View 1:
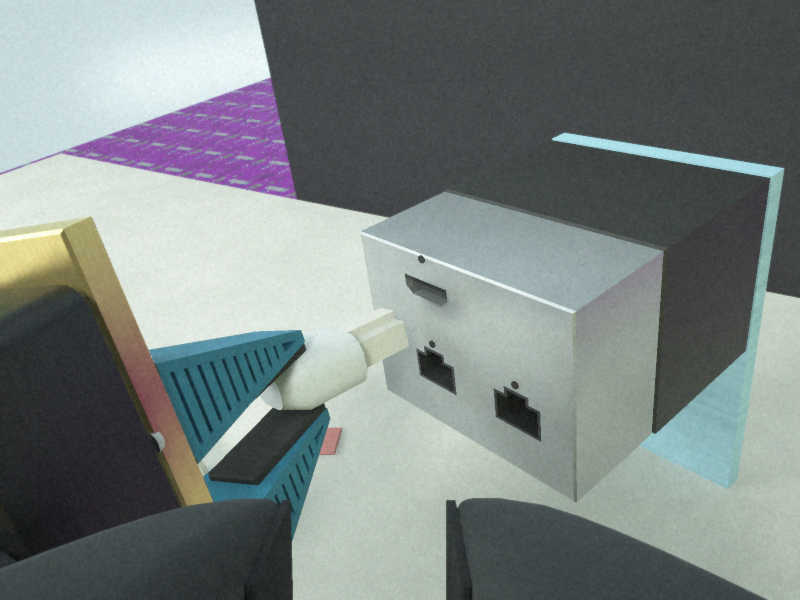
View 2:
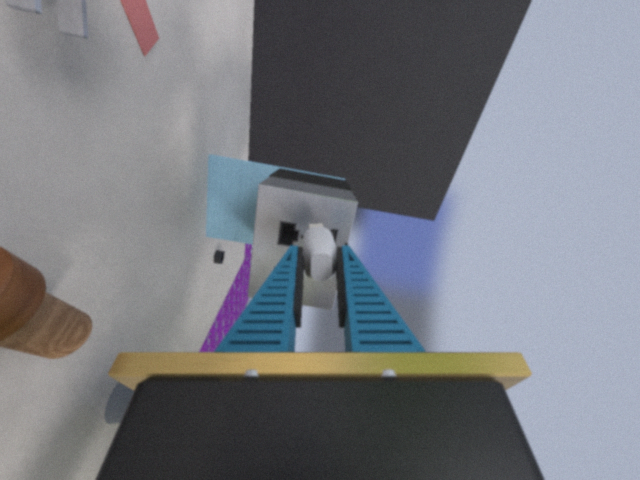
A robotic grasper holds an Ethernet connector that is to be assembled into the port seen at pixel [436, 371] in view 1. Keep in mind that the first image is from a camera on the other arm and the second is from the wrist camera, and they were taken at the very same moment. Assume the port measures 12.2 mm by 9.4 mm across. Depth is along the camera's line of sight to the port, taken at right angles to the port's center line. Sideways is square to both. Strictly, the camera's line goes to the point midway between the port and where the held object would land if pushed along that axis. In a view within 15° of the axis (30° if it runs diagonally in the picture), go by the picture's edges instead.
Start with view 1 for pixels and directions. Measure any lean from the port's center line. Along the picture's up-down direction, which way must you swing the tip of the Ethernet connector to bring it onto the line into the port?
Upward

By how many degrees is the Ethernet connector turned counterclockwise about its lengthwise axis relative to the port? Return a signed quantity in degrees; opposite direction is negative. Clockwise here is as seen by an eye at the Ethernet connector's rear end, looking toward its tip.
10

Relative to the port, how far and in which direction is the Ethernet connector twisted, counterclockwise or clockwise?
It's twisted 10° counterclockwise.

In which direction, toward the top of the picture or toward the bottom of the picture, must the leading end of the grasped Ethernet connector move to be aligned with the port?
down

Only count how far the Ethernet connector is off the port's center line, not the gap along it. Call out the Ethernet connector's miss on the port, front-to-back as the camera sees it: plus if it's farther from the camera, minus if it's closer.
-5.7 mm

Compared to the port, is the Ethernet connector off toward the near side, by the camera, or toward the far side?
Toward the near side, 5.7 mm.

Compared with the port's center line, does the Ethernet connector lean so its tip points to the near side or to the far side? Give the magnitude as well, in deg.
far side, 3 degrees

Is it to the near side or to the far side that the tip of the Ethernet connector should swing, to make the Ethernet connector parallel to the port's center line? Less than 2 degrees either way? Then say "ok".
near side
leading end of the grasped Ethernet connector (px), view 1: (392, 329)
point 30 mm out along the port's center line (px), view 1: (345, 430)
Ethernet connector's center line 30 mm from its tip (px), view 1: (291, 378)
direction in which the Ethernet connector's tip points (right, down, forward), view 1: [0.75, -0.35, 0.56]
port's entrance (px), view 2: (286, 234)
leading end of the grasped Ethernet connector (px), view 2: (315, 234)
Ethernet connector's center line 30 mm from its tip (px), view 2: (320, 260)
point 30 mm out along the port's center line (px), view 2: (278, 256)
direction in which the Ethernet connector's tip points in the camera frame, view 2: [-0.07, -0.36, 0.93]
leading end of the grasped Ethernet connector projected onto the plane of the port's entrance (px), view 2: (316, 229)
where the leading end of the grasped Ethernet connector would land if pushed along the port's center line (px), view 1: (415, 315)

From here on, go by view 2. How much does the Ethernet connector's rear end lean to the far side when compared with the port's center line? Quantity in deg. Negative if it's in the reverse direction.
0
